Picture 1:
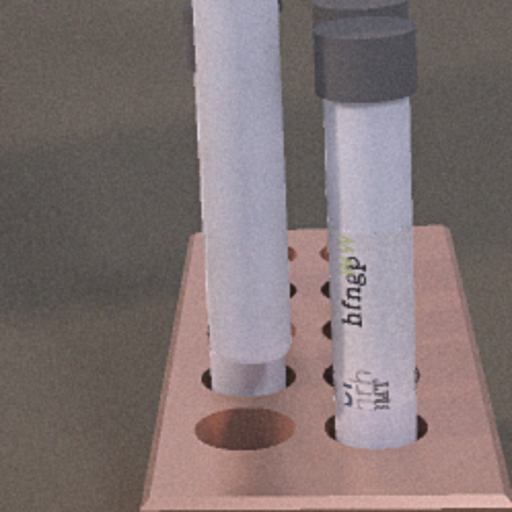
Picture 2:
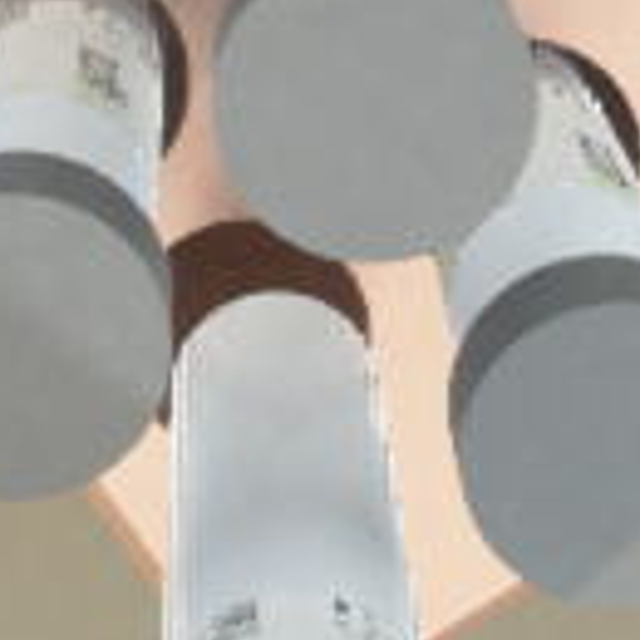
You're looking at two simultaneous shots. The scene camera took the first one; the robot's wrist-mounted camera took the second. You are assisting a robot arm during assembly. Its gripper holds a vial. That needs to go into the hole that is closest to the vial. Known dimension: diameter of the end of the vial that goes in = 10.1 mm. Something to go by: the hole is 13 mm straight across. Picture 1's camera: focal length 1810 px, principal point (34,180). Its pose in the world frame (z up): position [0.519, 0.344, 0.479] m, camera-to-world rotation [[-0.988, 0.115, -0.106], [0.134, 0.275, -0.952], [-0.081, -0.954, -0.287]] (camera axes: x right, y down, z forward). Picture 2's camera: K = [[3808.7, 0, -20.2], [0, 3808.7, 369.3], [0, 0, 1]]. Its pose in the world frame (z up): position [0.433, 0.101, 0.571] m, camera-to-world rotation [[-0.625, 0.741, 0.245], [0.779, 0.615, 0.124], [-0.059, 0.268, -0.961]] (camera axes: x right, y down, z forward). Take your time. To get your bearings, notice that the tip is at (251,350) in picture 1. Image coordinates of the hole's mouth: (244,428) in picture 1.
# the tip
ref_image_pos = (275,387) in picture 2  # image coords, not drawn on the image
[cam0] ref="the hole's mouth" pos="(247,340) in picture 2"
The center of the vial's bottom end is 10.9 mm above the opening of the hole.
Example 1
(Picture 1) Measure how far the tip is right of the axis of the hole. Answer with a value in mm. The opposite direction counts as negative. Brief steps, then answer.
Tip at (251,350), hole at (244,428)
Gap along the axis ≈ 10.9 mm
Pushed straight in, it lands at (255,429)
Its miss has a component of 10.7 px right
Scale that way ≈ 7.86 px/mm
Offset = 10.7 / 7.86 = 1.4 mm
Final answer: 1.4
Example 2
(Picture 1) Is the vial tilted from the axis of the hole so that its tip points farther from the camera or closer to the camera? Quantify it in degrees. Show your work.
If it were straight, the vial would be seen about 68° from end-on
It's seen about 68° from end-on
Its back end leans 68 - 68 = 0°
Final answer: 0 deg
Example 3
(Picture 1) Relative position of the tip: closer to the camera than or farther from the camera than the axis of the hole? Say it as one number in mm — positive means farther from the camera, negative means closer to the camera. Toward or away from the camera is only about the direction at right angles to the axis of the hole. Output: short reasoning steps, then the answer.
Picture 1: tip at (251,350), hole at (244,428)
Picture 2: tip at (275,387), hole at (247,340)
Let g be the gap along the axis, d the offset away from picture 1's camera, and s the offset to the right in picture 1
s ≈ 1.4 mm
In picture 1 it looks 9.8 mm out along the axis: 0.91 g + 0.42 d = 9.8
In picture 2 it looks 2.3 mm out along the axis: 0.26 g - 0.79 d - 0.56 s = 2.3
Solving: g = 10.9 mm, d = -0.3 mm
Final answer: -0.3
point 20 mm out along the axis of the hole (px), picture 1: (237,282)
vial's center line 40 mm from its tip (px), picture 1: (236,40)
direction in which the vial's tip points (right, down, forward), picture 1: [0.08, 0.95, 0.29]
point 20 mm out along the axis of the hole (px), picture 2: (250,451)
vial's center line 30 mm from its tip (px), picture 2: (287,584)
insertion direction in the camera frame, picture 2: [0.06, -0.27, 0.96]
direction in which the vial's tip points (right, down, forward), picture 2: [0.06, -0.27, 0.96]
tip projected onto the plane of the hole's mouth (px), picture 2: (272,329)
